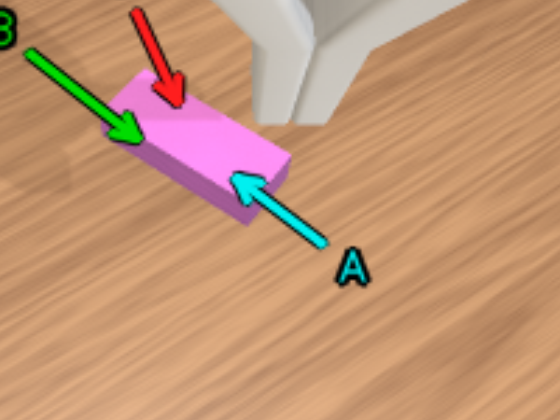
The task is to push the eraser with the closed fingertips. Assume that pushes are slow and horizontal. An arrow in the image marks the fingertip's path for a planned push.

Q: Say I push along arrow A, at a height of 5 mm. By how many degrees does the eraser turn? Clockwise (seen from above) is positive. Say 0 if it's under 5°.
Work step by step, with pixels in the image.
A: The push goes from (322, 243) to (236, 178).
In the image, it goes mostly left.
The center of mass is at (194, 144).
The push's line passes through the center of mass.
Pushing left, through the center of mass, slides it with almost no turn.
Answer: 0
